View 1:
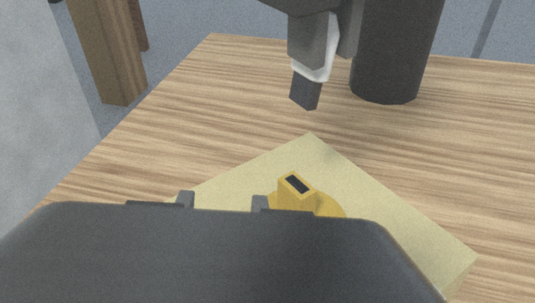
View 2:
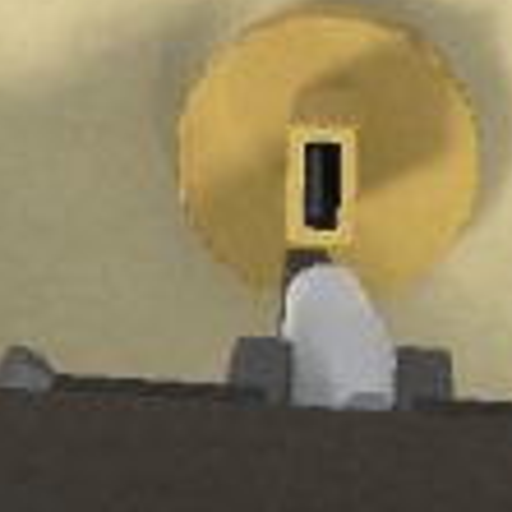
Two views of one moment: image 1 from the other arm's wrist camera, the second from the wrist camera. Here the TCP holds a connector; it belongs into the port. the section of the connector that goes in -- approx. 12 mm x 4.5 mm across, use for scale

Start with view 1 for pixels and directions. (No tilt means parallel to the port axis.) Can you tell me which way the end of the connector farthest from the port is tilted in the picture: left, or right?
Right
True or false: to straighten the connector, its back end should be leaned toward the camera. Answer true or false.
true
